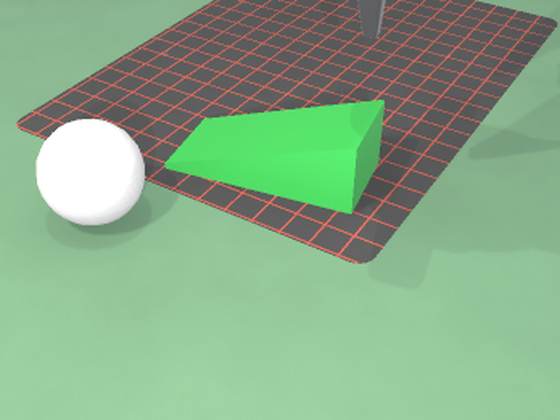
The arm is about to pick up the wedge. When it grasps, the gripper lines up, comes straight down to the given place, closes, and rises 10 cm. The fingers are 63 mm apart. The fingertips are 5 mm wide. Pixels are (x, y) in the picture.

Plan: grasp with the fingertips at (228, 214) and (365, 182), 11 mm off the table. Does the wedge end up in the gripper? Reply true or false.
false
